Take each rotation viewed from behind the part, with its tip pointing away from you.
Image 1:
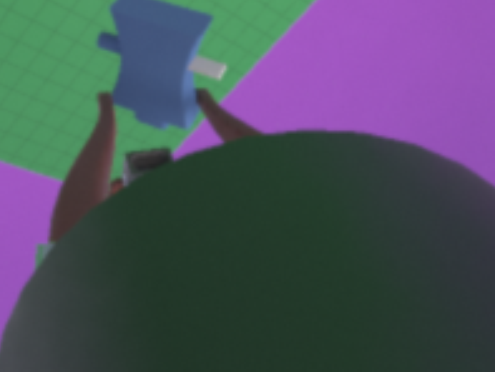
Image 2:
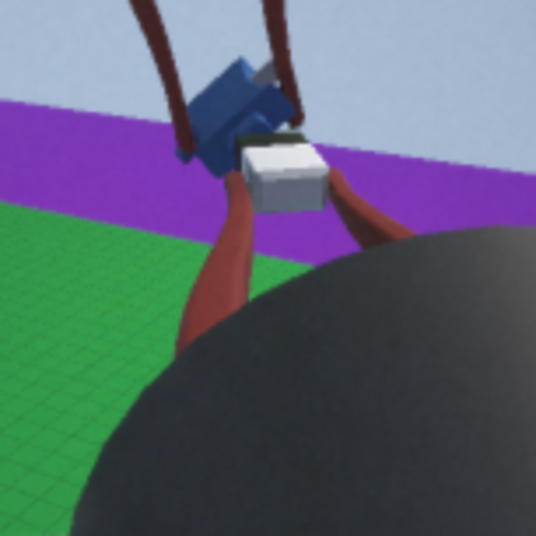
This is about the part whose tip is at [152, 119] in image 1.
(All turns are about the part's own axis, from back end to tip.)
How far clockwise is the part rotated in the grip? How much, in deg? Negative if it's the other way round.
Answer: 31
